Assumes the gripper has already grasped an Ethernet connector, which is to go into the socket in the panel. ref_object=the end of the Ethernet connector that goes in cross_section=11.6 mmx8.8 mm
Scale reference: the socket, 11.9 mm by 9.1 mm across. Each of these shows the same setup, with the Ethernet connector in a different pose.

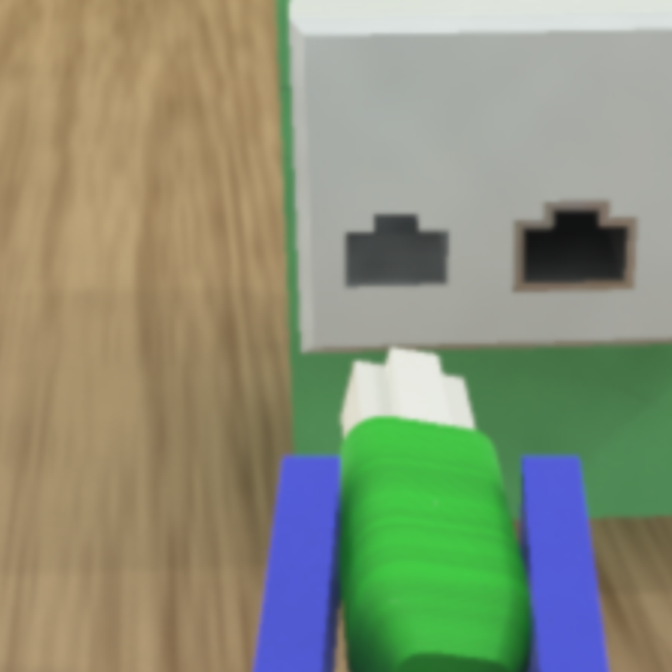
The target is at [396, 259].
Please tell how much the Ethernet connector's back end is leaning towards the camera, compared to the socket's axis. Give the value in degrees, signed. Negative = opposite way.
0

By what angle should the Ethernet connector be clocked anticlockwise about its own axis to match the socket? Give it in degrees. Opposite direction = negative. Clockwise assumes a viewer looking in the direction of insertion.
13

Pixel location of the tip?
[402, 396]

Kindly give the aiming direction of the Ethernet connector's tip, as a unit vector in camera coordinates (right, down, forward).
[-0.09, -0.41, 0.91]

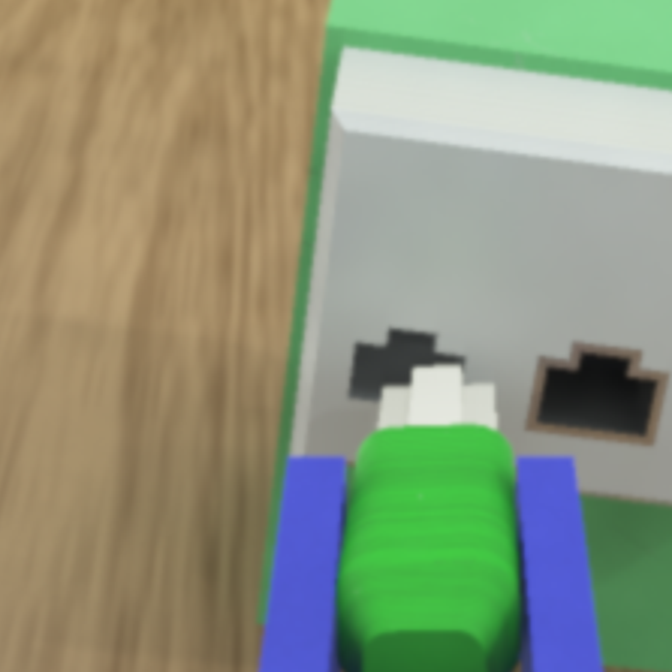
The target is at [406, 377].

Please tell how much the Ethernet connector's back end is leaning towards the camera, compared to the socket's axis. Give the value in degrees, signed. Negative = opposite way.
5

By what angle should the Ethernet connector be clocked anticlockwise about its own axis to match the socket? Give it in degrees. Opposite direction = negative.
-11

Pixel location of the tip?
[440, 413]

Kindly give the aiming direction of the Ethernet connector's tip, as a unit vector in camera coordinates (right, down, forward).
[0.03, -0.33, 0.94]

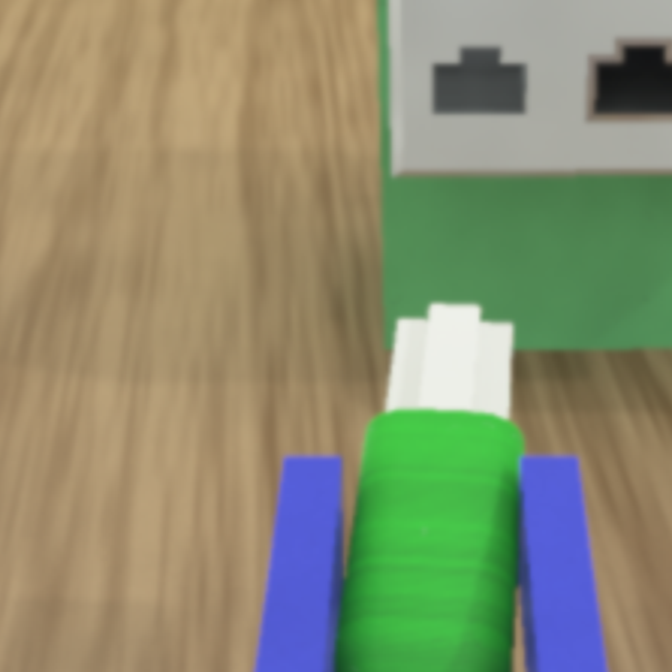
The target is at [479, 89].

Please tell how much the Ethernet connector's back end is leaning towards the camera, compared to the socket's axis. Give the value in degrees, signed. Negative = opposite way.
-14

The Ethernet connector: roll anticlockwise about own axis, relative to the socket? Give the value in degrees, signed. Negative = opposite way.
0

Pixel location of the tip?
[455, 343]

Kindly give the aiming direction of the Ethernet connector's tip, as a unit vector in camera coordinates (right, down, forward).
[0.08, -0.65, 0.76]

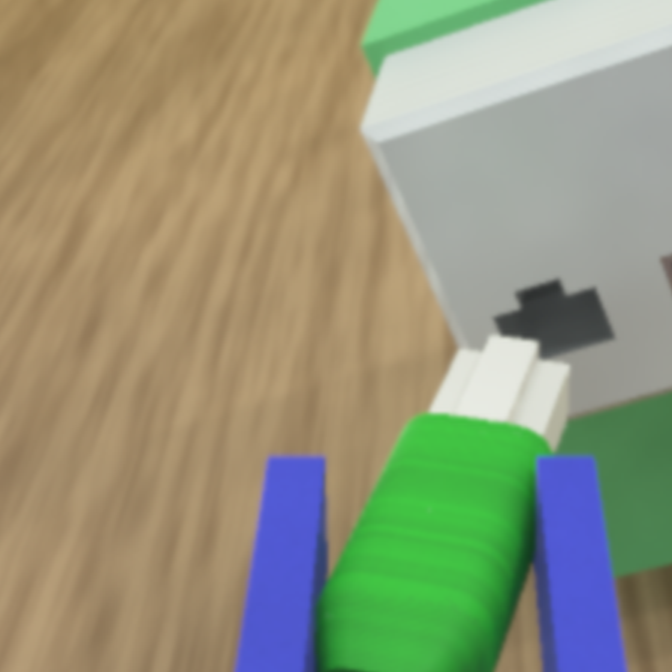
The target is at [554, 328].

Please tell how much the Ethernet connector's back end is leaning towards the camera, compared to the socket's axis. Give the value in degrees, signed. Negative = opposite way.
-2

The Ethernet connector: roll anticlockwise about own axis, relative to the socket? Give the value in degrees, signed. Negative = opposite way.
-22

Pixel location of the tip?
[514, 382]

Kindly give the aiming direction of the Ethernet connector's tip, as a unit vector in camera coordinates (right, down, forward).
[0.27, -0.48, 0.84]

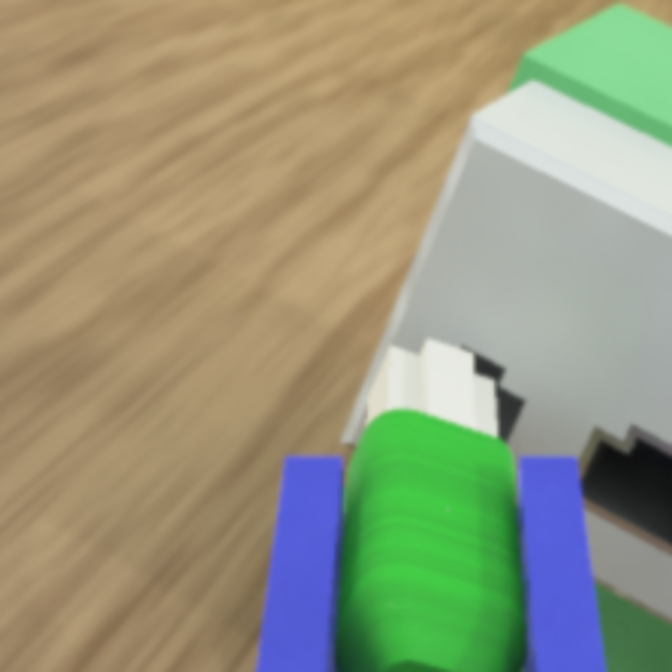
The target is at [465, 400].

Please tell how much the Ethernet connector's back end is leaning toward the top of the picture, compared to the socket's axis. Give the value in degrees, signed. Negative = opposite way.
-10

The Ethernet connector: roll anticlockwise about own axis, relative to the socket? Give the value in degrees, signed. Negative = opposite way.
-1

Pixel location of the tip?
[430, 387]

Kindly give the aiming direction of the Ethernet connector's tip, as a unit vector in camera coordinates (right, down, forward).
[0.00, -0.45, 0.89]
